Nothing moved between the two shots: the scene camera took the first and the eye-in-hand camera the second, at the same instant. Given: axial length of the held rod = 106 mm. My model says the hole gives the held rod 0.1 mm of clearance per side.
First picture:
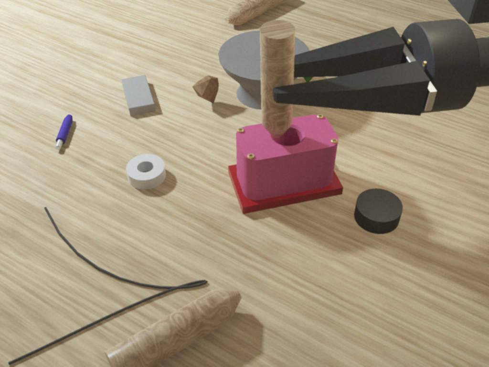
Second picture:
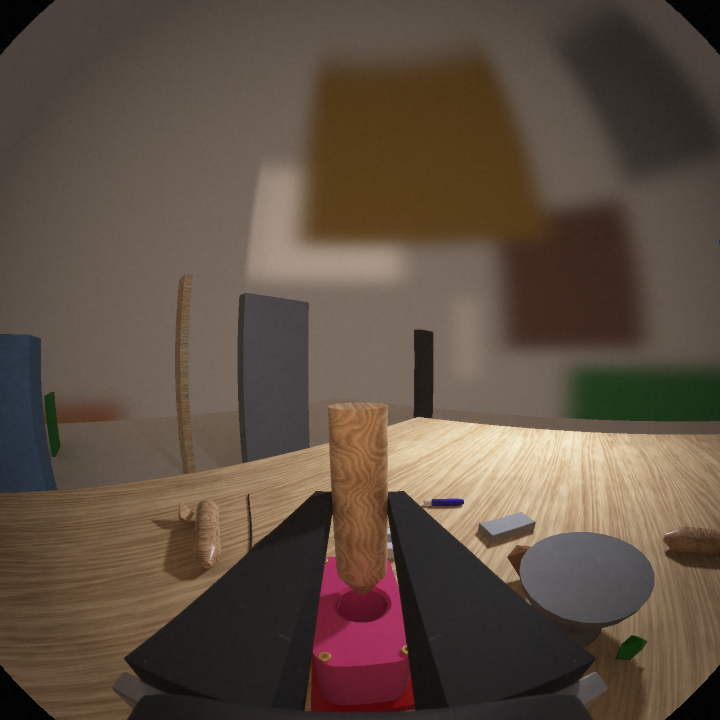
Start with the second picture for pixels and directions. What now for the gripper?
Move the held rod 9.9 mm closer to the camera. Then push it straight in.
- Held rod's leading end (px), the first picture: [276, 135]
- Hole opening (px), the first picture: [287, 134]
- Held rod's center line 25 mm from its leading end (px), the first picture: [276, 113]
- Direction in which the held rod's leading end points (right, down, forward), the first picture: [0.04, 0.69, 0.72]
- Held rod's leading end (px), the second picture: [362, 590]
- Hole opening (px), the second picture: [361, 602]
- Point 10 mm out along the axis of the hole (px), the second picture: [362, 590]
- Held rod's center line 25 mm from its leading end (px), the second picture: [361, 557]
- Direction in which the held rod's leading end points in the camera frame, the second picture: [0.02, 1.00, -0.03]
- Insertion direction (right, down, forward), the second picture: [0.00, 1.00, 0.00]
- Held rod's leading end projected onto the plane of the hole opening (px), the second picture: [362, 590]
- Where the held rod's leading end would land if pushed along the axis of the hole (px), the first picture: [276, 135]
